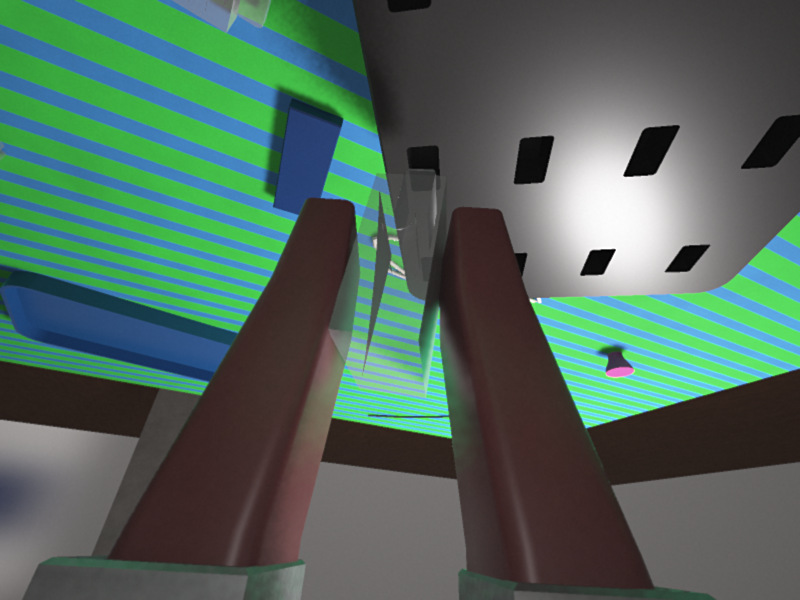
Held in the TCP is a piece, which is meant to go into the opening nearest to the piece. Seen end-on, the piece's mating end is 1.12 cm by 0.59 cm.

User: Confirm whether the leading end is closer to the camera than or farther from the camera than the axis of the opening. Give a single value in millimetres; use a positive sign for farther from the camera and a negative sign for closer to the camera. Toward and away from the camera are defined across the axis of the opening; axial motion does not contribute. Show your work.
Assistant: Leading end at (422, 189), opening at (424, 169)
Gap along the axis ≈ 10.6 mm
Pushed straight in, it lands at (423, 156)
Its miss has a component of 13.3 px closer to the camera
Scale that way ≈ 3.8 px/mm
Offset = 13.3 / 3.8 = 3.5 mm
Answer: -3.5

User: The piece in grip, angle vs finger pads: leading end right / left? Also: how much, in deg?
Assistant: 8° right

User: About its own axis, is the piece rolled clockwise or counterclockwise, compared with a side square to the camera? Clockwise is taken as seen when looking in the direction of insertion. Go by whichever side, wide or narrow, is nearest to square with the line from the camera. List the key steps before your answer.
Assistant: Across its leading end, its midline runs from (410, 188) to (435, 189)
Square to the camera, that would run from (410, 186) to (435, 191)
So it's rolled about 12° counterclockwise
Answer: counterclockwise

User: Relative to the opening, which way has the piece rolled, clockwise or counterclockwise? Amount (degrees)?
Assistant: 2° clockwise

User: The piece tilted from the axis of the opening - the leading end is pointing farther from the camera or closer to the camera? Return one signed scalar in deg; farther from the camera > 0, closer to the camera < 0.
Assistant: -1

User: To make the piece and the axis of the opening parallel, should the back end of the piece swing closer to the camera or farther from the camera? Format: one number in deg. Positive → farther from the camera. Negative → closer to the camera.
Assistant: -1

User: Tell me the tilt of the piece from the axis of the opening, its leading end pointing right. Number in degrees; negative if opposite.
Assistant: 8

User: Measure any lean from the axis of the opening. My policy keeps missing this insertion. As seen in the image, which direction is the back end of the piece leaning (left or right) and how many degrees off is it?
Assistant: Left, 8 degrees

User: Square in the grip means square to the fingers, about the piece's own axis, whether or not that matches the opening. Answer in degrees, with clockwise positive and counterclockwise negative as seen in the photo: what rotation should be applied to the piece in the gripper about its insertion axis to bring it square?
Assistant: +8°
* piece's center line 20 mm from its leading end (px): (405, 266)
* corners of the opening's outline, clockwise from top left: (406, 147), (438, 144), (440, 189), (411, 191)
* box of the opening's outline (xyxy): [406, 144, 440, 191]
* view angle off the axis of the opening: 38°
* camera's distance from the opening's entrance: 9.2 cm
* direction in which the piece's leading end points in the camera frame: [0.18, -0.84, 0.52]
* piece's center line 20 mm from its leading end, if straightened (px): (420, 265)
